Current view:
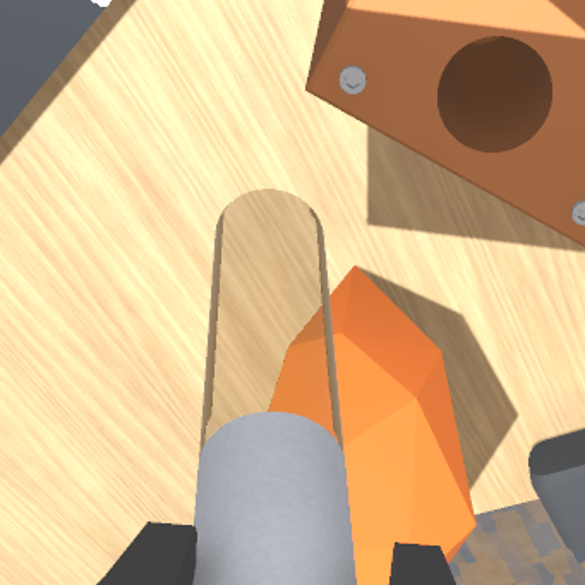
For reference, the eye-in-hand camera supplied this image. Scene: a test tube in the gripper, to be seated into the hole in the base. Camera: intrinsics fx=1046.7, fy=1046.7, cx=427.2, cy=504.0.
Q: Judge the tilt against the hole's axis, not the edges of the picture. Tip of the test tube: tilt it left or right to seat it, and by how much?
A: Right by 6°
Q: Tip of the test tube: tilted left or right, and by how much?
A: Left by 6°
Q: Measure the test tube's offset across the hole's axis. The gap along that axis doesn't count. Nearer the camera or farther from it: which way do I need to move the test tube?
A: Nearer the camera.
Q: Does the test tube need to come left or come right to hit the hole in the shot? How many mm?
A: Right, 34.0 mm
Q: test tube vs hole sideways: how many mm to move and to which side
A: 34.0 mm, right
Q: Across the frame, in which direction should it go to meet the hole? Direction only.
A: right
